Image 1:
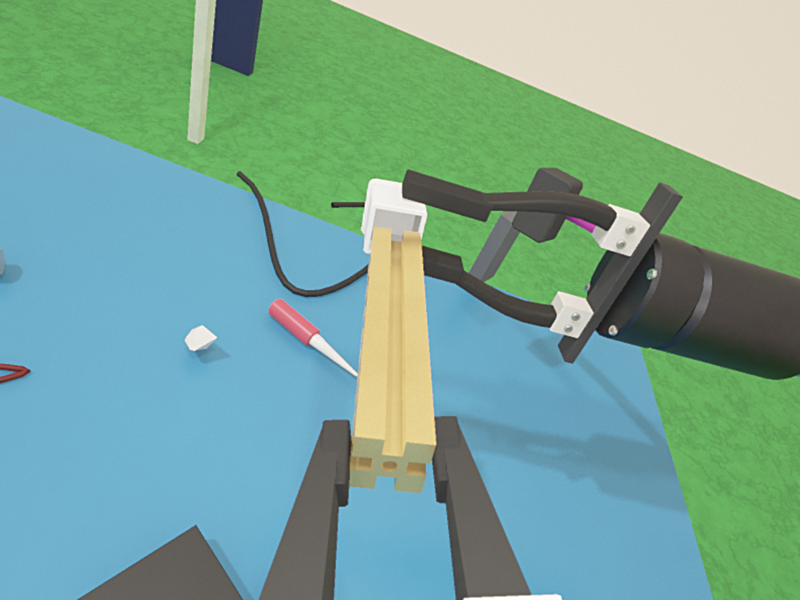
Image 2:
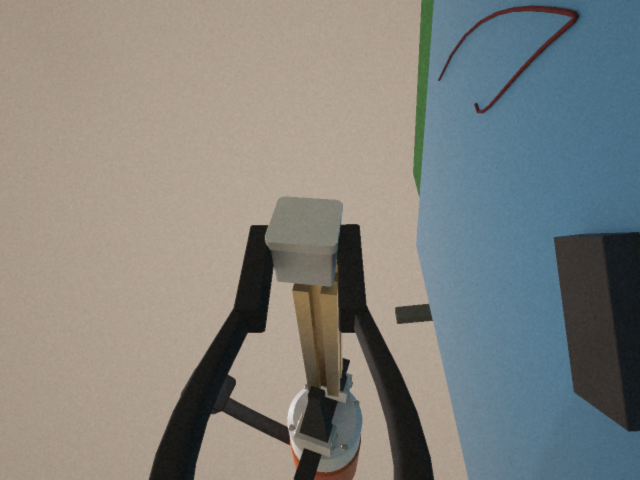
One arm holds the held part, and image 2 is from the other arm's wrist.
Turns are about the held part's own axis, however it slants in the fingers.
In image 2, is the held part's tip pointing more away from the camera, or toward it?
Toward
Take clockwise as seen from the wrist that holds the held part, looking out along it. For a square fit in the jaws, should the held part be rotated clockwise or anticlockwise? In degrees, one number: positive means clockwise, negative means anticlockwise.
-9
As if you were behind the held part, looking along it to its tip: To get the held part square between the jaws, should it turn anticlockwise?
Yes
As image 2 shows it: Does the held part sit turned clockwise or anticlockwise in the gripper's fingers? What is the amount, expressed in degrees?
9° anticlockwise
